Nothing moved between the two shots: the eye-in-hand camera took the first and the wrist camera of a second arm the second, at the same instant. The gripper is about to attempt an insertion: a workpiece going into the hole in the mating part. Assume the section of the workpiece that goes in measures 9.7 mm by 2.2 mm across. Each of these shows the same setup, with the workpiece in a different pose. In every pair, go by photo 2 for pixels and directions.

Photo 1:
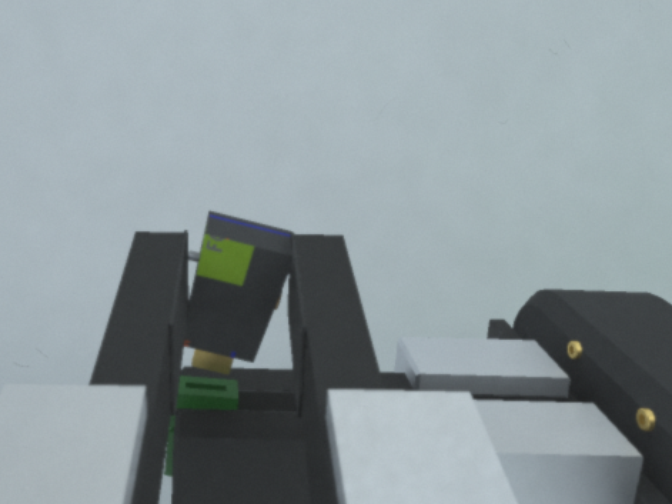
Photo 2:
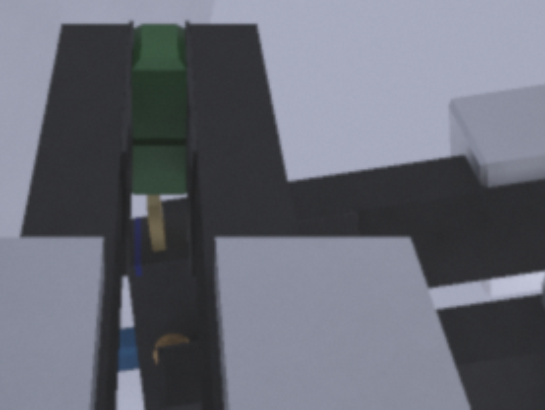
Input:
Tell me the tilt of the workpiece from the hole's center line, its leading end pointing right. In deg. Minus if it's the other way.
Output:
-8

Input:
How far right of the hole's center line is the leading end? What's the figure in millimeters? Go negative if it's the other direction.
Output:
-1.2

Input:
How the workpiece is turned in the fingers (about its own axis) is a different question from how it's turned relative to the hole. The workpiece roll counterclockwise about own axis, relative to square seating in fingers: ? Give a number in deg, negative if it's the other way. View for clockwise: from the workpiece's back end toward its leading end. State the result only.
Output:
-1

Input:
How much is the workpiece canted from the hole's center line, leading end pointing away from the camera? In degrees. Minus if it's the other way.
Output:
9
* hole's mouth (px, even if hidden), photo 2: x=159, y=168

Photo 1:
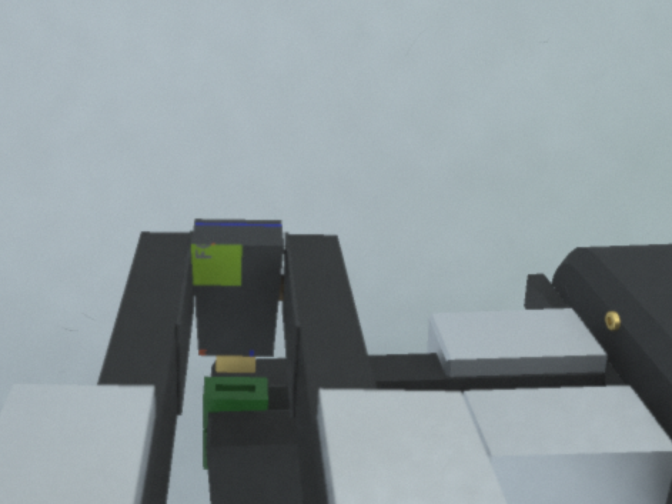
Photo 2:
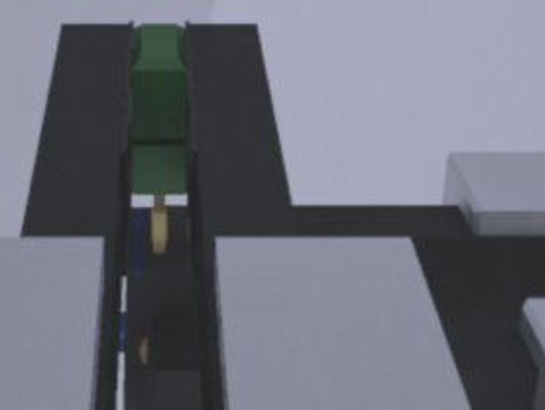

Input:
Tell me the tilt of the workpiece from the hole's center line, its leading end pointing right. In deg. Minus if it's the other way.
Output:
0

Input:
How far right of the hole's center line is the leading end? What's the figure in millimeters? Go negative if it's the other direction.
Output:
0.0

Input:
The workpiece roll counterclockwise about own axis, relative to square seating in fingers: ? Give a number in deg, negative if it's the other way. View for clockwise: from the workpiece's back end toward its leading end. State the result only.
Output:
0

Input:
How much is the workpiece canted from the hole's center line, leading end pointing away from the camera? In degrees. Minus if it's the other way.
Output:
0
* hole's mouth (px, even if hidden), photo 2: x=159, y=168

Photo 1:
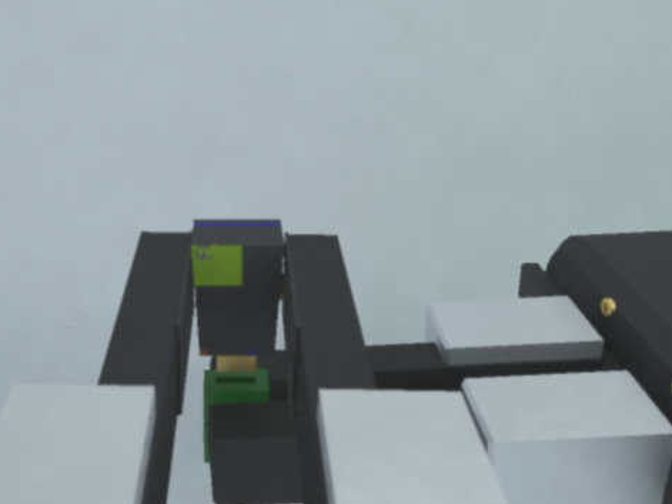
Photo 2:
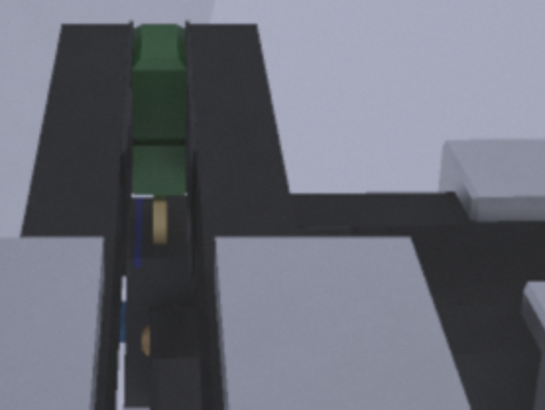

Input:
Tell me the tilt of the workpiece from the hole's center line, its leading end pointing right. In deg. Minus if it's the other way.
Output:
0

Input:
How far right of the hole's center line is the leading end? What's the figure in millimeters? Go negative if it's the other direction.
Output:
0.1

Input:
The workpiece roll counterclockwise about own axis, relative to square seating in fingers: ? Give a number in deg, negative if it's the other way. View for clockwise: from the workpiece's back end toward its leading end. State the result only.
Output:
1

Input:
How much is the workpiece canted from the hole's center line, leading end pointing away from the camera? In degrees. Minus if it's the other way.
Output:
0
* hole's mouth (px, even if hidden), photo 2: x=159, y=168
